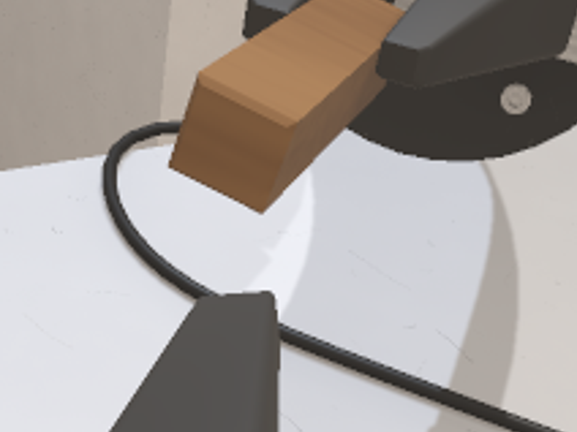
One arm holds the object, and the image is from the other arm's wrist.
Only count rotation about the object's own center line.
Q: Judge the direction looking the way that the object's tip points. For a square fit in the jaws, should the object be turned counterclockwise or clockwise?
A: clockwise
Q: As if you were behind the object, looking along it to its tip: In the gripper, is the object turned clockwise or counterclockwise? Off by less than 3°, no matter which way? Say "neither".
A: counterclockwise
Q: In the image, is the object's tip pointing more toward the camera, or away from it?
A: toward
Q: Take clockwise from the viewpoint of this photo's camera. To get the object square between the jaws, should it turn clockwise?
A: no
